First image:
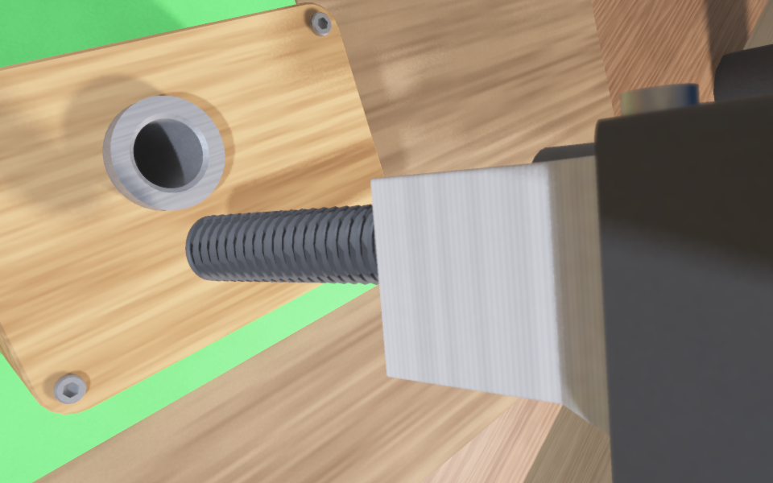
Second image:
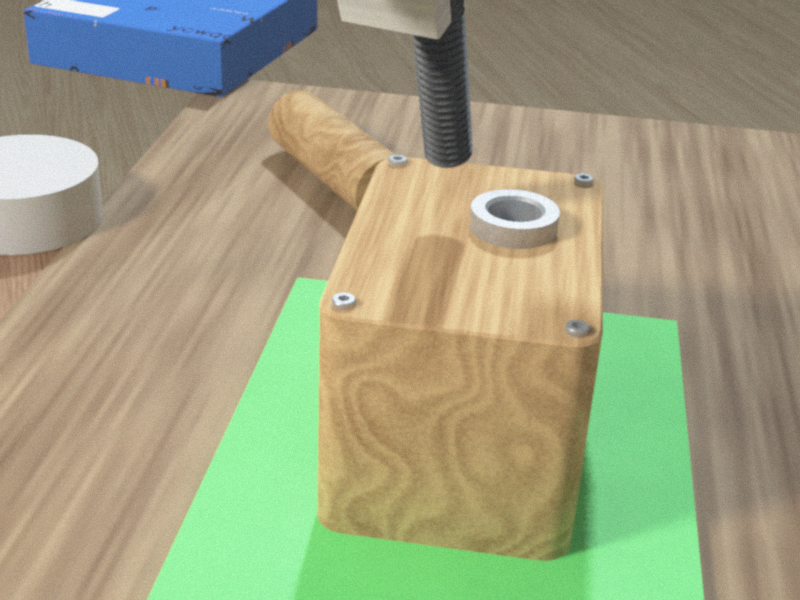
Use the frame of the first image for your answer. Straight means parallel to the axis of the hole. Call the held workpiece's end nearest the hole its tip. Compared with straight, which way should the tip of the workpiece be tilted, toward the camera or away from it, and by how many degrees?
Away from the camera, 19°
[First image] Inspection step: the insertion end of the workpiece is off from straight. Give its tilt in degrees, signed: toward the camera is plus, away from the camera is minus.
19°
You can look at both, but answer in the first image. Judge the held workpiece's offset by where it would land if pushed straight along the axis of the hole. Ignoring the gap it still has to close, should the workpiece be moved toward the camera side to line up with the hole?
Yes
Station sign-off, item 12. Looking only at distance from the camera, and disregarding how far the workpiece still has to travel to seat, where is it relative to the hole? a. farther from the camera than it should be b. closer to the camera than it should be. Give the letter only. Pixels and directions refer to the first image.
a
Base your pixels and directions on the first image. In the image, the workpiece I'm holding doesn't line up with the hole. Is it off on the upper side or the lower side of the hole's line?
lower
